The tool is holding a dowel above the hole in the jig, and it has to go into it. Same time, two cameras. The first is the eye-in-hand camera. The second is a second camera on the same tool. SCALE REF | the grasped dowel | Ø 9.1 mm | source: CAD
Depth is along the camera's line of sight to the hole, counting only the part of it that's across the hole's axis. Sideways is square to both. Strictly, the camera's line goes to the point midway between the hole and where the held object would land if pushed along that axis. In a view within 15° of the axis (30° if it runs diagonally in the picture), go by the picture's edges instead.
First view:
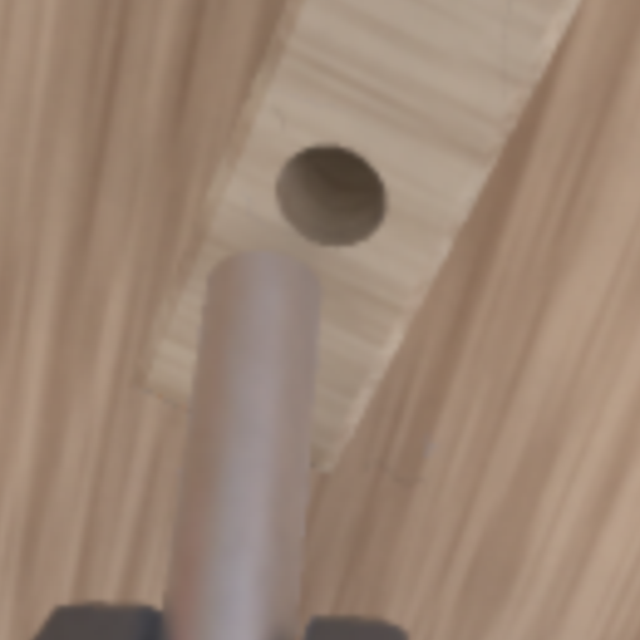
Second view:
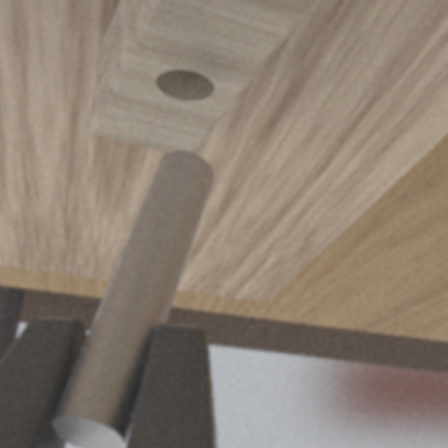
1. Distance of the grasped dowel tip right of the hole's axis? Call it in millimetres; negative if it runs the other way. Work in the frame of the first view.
-2

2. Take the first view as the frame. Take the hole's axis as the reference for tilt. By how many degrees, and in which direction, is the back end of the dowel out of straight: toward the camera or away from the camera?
15°, away from the camera

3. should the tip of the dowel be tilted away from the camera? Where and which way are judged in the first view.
yes

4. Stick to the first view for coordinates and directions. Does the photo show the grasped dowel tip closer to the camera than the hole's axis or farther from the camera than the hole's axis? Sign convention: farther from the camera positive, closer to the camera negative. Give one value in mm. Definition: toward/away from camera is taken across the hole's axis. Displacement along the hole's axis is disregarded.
2

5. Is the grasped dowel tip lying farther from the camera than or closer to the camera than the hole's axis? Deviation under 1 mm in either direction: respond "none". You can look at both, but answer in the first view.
Farther

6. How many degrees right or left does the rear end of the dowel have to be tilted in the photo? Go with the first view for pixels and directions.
14° left.

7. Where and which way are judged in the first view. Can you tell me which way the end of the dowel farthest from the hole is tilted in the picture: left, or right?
Right
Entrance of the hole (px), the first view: (331, 197)
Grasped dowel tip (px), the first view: (264, 290)
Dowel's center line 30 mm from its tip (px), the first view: (229, 625)
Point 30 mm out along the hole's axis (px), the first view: (249, 375)
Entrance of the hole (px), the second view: (185, 85)
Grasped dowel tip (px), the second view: (186, 171)
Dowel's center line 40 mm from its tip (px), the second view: (103, 393)
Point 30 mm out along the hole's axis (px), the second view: (163, 253)
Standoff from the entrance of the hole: 16 mm
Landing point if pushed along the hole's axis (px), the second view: (197, 84)
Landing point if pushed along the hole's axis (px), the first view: (307, 202)

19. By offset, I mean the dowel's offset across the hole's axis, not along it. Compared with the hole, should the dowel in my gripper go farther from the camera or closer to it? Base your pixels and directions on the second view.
It should go farther from the camera.

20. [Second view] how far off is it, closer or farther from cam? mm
closer, 1 mm

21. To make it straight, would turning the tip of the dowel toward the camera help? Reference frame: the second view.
Yes

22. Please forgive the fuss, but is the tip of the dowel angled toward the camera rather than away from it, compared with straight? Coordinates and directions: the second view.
No
